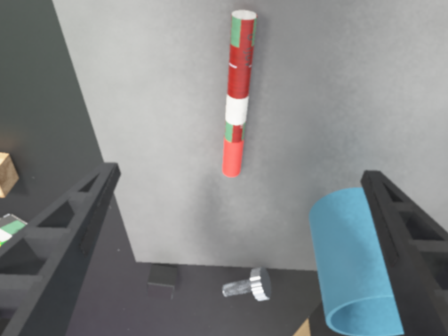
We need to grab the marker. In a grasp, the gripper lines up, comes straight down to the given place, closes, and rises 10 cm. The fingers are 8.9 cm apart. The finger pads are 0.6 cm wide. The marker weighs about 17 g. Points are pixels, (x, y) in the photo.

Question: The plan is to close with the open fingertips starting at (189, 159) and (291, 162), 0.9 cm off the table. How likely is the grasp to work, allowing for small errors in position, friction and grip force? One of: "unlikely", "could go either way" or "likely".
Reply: could go either way
